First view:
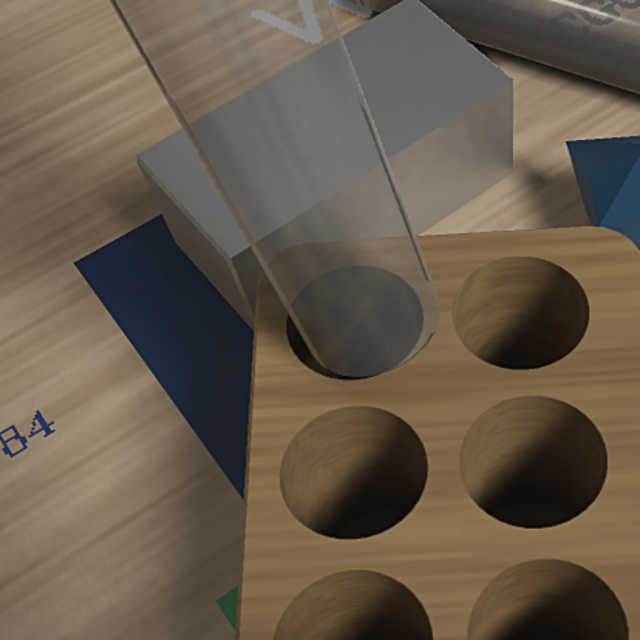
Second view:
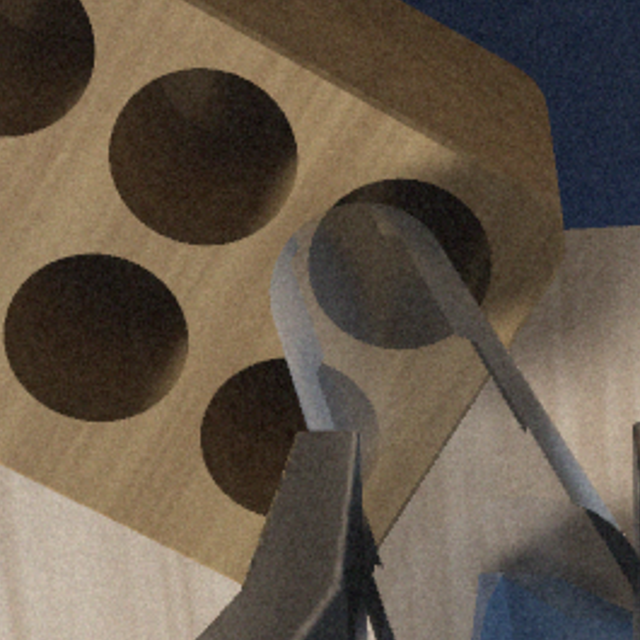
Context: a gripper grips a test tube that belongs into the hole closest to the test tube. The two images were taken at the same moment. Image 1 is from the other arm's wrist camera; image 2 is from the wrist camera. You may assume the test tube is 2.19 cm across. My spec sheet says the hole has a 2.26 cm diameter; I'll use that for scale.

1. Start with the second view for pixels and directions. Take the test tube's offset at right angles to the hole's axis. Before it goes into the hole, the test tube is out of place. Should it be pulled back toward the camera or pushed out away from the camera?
Pulled back
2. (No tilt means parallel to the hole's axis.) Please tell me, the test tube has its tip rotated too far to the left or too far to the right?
Too far to the left.
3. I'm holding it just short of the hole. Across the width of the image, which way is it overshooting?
To the left.
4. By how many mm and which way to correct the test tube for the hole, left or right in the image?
4.7 mm right
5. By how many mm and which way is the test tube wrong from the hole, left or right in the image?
4.7 mm left
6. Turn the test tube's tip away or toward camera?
toward
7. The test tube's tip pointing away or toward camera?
away
